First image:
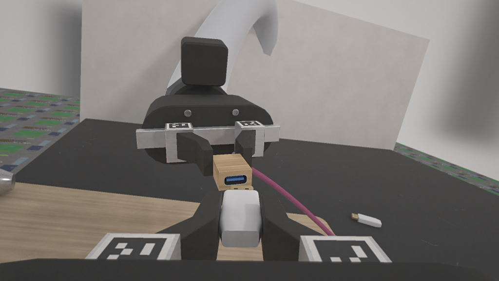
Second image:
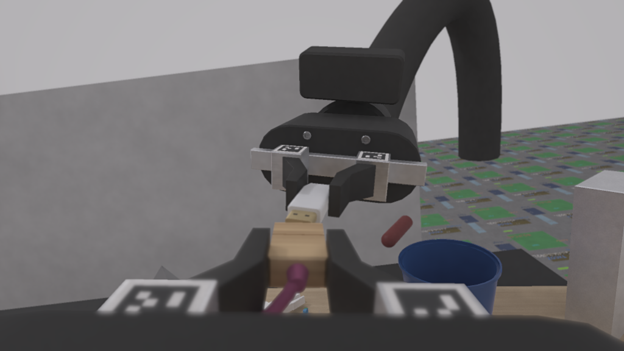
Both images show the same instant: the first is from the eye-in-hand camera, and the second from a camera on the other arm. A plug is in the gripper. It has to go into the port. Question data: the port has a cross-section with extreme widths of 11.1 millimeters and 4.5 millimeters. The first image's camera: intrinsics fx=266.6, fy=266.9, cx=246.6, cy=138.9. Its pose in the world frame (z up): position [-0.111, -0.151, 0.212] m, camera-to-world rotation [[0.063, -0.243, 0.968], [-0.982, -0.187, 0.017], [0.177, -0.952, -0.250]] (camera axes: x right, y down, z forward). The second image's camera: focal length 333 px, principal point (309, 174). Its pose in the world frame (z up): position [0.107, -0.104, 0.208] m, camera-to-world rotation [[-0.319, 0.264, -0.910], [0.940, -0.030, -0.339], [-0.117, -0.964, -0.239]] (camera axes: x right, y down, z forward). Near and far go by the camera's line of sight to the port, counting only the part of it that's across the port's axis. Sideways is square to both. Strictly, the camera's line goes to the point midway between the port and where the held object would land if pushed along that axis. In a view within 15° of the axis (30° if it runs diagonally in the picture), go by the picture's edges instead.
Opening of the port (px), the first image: (235, 180)
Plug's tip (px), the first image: (241, 189)
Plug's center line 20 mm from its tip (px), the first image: (240, 211)
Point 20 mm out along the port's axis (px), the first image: (247, 200)
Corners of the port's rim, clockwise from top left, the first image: (224, 176), (246, 174), (246, 183), (224, 185)
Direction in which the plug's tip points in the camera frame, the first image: [-0.01, -0.22, 0.98]
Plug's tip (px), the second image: (298, 224)
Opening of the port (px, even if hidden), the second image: (298, 235)
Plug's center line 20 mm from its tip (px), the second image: (311, 203)
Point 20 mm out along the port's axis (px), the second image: (298, 214)
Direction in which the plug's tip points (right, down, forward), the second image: [-0.25, 0.30, -0.92]
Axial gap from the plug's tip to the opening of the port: 10.2 mm
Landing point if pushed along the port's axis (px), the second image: (298, 235)
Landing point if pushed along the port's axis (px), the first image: (235, 180)
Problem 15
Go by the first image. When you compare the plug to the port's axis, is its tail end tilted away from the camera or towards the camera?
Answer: Towards
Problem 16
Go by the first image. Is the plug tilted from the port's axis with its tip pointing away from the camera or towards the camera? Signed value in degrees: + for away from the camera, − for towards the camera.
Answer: 11
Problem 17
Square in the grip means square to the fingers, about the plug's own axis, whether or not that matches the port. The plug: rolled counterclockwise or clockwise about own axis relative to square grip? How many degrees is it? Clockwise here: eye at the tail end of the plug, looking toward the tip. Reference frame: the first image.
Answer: 0°
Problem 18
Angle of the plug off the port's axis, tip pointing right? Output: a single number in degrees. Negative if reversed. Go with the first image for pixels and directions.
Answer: 12
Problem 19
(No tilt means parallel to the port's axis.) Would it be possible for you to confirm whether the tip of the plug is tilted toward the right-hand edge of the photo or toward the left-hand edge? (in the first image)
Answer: It is tilted toward the right-hand edge.
